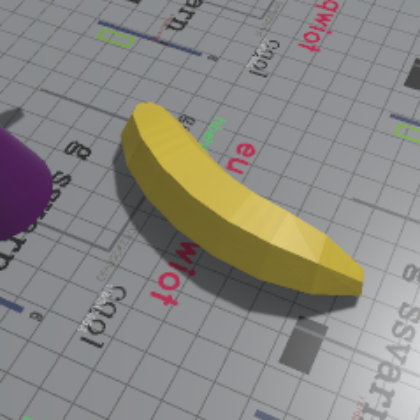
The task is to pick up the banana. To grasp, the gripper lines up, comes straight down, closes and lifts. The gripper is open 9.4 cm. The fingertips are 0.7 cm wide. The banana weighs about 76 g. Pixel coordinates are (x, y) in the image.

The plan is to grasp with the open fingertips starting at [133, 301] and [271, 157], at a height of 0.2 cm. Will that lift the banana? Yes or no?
Yes
